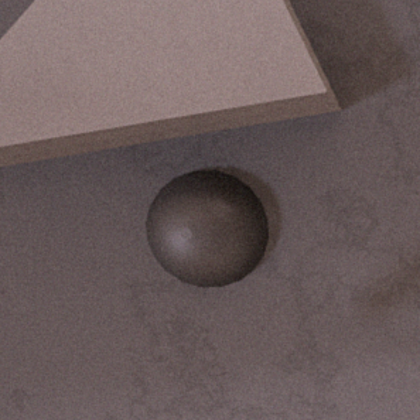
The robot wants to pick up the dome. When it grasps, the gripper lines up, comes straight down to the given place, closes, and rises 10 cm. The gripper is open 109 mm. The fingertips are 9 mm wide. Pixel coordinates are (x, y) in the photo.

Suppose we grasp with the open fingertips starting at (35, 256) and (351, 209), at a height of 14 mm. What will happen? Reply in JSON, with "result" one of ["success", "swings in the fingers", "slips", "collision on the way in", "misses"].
{"result": "slips"}
